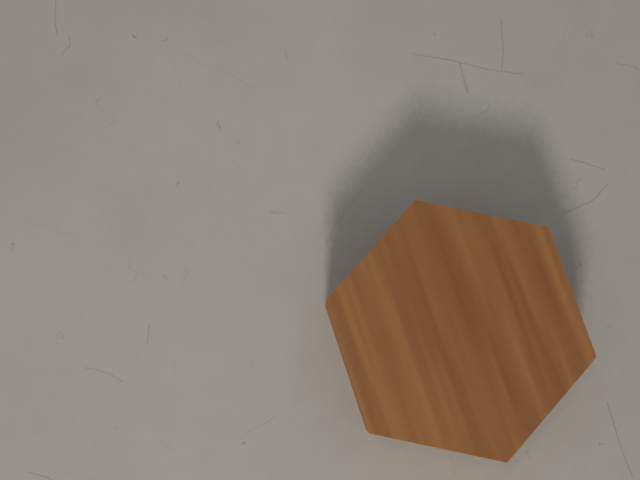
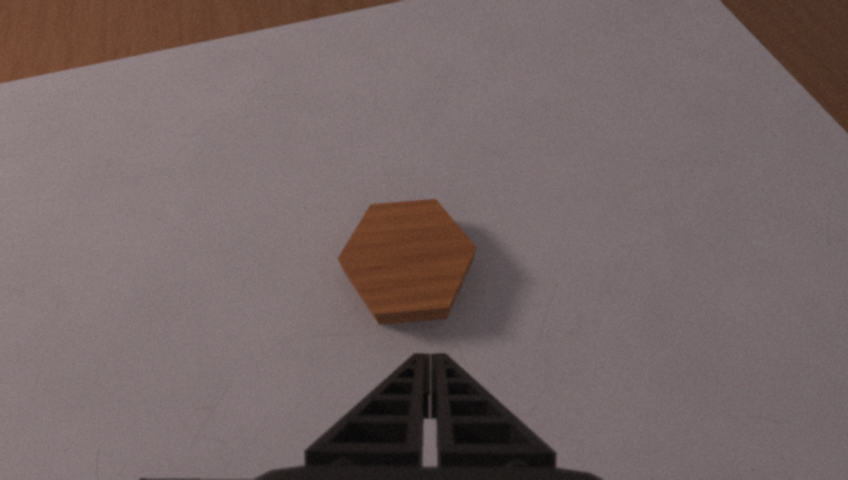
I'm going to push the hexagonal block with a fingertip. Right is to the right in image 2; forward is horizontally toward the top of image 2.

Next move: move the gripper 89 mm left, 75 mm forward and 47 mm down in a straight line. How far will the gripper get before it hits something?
All the way
